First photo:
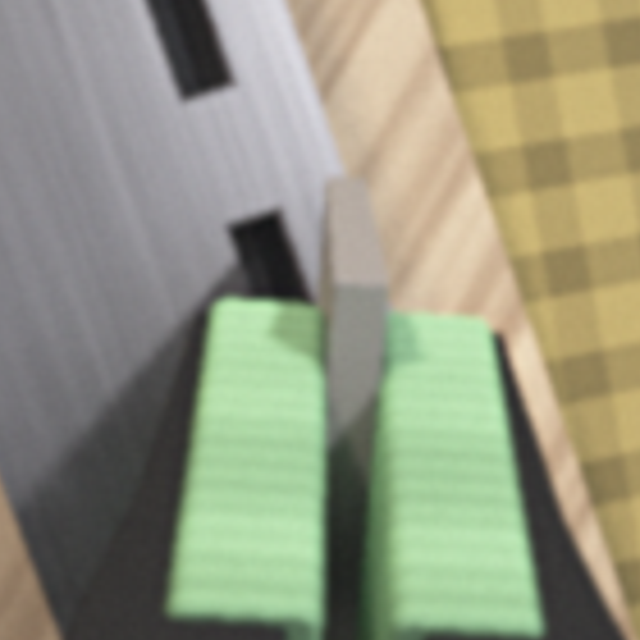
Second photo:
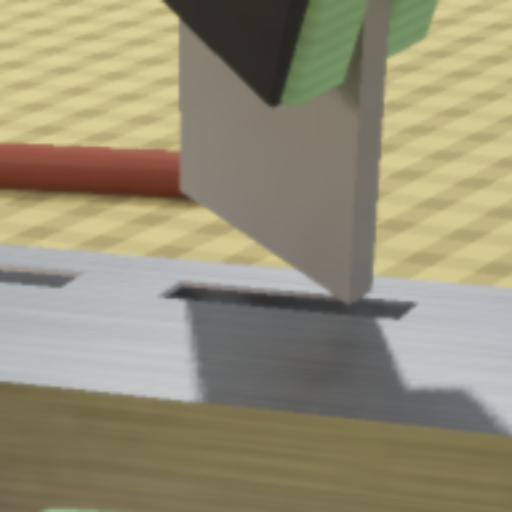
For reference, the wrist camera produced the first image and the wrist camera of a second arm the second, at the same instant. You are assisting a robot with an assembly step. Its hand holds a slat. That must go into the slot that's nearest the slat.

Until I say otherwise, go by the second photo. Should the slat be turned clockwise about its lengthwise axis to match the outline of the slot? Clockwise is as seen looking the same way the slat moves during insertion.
No
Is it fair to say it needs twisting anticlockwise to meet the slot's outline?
Yes
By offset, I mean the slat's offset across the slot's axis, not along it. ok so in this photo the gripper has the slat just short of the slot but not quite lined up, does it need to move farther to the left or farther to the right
farther to the right
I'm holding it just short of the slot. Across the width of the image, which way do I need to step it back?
To the right.
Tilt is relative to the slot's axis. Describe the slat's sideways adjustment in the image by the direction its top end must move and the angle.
Left, 4°
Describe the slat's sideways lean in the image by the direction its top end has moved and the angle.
Right, 4°
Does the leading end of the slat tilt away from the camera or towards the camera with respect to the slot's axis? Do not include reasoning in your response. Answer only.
Away
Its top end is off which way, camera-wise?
Toward the camera.
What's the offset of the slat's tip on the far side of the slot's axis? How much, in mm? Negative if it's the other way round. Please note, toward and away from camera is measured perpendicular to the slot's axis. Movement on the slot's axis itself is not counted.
4.4
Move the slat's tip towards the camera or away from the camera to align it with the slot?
Towards
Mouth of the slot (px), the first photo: (302, 355)
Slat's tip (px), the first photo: (334, 318)
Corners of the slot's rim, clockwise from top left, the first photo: (229, 227), (277, 211), (373, 481), (327, 499)
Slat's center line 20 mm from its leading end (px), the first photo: (338, 372)
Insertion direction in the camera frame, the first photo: [-0.24, -0.01, 0.97]
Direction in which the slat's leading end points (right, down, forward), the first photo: [-0.04, -0.32, 0.95]
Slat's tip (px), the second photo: (274, 241)
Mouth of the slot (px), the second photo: (286, 299)
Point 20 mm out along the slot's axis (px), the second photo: (276, 142)
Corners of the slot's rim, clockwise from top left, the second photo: (161, 296), (181, 282), (414, 303), (397, 318)
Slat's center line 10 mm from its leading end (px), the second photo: (276, 175)
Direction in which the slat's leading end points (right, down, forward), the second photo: [-0.06, 0.67, 0.74]
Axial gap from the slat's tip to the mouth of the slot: 6.3 mm
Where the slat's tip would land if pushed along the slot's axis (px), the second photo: (277, 289)
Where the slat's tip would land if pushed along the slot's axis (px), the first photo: (322, 321)
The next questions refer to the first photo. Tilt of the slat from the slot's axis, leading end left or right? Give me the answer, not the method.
Right
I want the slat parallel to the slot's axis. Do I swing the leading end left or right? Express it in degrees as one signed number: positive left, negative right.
11
